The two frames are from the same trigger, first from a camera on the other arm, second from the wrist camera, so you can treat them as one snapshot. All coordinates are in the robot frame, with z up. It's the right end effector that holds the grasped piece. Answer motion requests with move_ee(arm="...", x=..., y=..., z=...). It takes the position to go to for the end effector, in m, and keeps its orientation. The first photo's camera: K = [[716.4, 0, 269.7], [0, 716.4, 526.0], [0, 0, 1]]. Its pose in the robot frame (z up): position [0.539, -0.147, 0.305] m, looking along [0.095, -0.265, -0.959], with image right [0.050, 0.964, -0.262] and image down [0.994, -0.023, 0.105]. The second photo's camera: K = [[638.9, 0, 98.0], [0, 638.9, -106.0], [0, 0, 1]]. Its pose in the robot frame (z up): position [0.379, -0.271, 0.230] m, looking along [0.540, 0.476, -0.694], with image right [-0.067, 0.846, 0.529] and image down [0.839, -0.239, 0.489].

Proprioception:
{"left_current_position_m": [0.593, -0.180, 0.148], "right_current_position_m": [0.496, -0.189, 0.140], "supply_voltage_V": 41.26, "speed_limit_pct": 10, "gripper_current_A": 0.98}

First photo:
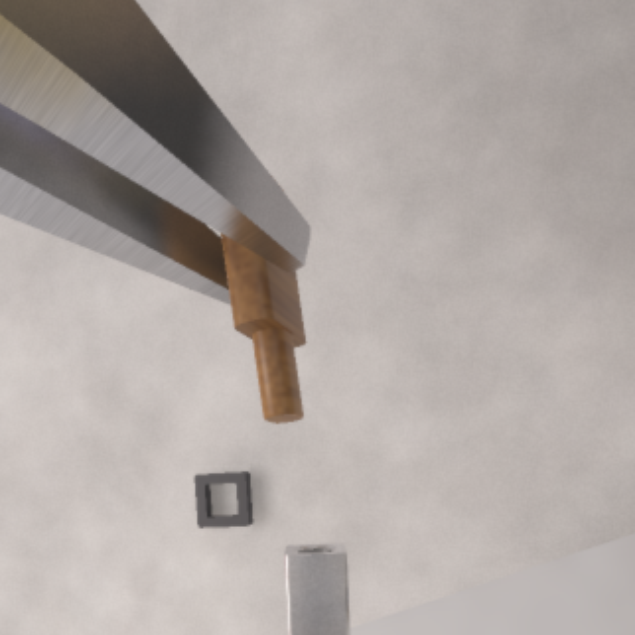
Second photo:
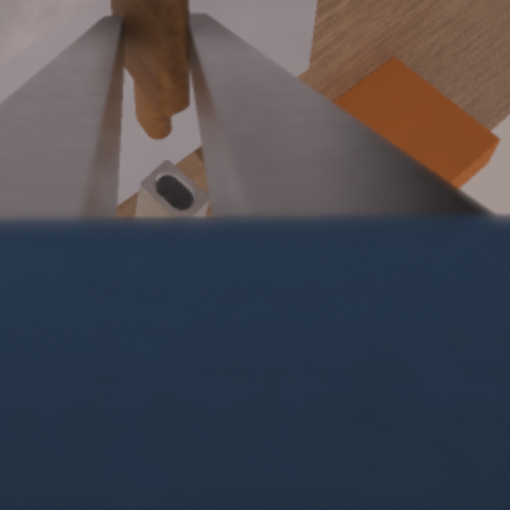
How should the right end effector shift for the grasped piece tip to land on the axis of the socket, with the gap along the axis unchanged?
move_ee(arm="right", x=0.496, y=-0.182, z=0.147)
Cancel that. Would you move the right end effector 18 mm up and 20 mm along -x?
move_ee(arm="right", x=0.476, y=-0.189, z=0.158)
